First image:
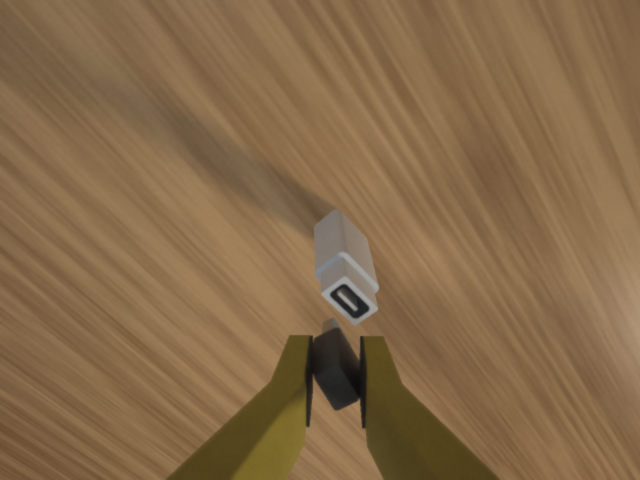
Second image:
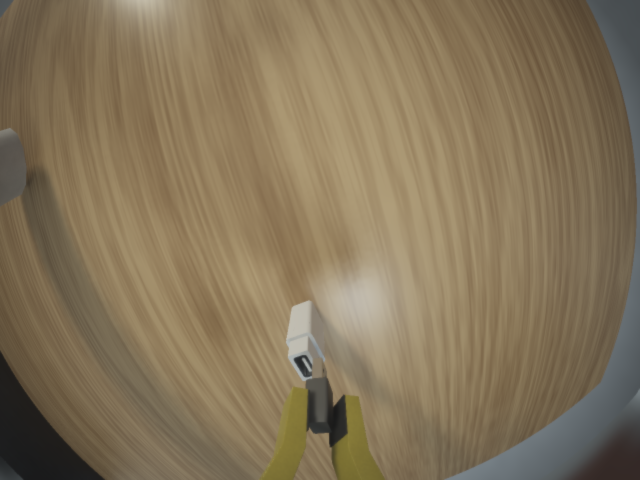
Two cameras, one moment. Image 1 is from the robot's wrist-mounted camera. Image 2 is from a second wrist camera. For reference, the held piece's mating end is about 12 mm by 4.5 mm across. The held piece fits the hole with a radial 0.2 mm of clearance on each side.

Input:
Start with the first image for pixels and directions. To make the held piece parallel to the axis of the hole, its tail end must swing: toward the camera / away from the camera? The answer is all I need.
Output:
Away
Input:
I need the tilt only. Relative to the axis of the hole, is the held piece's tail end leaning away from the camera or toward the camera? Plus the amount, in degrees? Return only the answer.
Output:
14° toward
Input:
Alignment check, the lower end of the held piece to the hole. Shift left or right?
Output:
Right
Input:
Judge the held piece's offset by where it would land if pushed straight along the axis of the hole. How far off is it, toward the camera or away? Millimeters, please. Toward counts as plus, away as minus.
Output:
-7.9 mm
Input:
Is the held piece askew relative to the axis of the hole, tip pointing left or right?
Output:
Right
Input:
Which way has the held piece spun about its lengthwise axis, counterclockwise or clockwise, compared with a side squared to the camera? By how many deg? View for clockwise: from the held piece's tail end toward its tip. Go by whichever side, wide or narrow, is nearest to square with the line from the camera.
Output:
30° counterclockwise
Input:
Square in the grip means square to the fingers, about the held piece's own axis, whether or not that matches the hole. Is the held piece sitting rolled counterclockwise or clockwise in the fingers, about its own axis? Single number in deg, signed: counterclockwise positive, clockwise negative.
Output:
30
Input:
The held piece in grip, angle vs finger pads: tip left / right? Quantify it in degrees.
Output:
0°
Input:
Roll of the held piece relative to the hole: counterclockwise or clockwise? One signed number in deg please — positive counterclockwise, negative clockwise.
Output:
-11
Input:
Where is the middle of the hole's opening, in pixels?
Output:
[350, 301]
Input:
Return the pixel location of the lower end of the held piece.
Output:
[336, 333]
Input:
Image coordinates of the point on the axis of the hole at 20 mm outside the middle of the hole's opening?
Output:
[355, 340]
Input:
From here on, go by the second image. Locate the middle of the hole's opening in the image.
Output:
[305, 366]
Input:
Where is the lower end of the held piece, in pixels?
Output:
[319, 364]
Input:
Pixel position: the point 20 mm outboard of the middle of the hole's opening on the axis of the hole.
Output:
[304, 394]
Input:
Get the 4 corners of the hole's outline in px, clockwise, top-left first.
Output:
[295, 359], [304, 356], [314, 373], [305, 376]
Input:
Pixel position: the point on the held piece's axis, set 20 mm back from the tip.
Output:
[319, 401]
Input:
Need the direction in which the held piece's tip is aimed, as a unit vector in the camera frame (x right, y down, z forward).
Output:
[0.00, -0.45, 0.89]
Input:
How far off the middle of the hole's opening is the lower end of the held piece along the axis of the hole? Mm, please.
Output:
6.6 mm
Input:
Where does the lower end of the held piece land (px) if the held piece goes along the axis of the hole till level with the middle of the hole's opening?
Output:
[319, 356]
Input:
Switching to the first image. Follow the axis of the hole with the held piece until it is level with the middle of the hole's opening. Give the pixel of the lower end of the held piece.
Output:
[335, 321]
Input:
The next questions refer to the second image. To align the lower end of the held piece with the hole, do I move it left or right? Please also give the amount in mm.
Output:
7.0 mm left
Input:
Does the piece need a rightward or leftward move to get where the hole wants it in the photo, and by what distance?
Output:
Leftward, 7.0 mm
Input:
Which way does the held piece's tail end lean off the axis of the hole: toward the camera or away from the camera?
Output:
Away
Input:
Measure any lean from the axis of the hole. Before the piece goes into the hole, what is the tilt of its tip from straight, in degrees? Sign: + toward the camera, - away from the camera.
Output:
+14°
